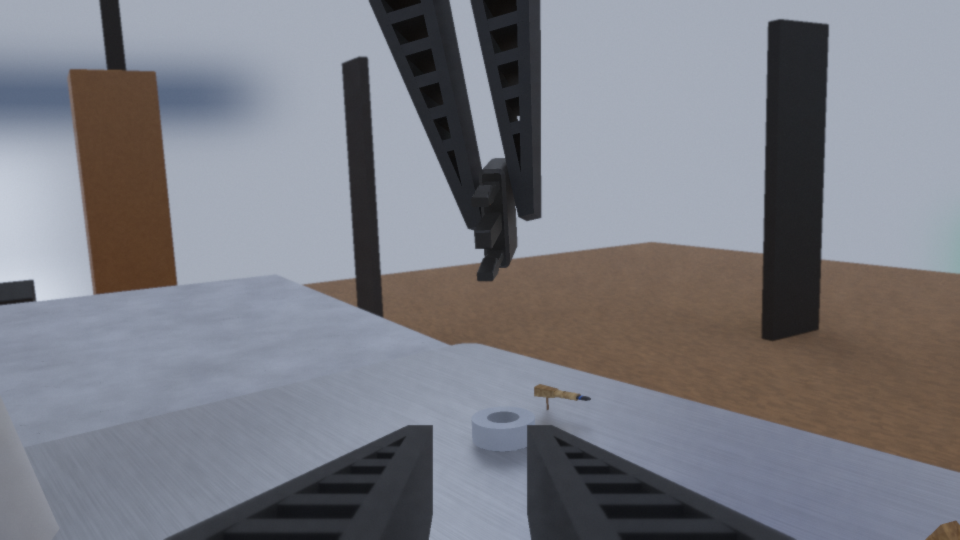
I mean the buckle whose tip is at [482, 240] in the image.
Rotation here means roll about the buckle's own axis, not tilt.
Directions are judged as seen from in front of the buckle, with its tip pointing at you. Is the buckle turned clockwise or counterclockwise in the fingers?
clockwise
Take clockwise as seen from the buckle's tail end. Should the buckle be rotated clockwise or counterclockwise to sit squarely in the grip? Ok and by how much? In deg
clockwise, 12°
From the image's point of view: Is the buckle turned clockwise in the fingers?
yes
